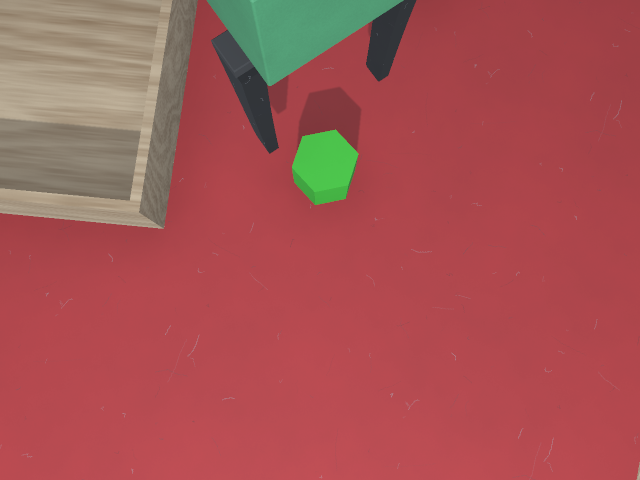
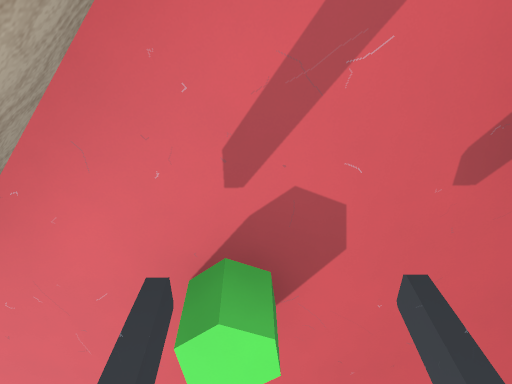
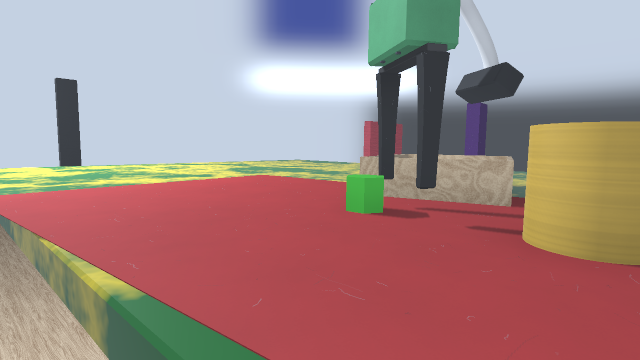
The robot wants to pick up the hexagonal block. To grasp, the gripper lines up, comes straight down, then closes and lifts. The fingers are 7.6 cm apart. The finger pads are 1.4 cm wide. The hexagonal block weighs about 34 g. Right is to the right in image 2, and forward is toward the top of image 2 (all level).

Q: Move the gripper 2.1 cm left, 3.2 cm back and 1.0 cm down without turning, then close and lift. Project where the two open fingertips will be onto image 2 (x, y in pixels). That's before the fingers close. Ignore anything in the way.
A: (132, 330) and (321, 328)

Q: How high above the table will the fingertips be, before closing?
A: 1.9 cm

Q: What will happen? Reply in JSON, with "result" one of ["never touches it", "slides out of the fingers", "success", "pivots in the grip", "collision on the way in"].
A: {"result": "success"}

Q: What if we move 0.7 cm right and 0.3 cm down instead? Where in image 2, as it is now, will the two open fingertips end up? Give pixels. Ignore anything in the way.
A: (195, 282) and (417, 280)

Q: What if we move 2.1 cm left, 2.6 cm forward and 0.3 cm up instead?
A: (85, 232) and (349, 230)
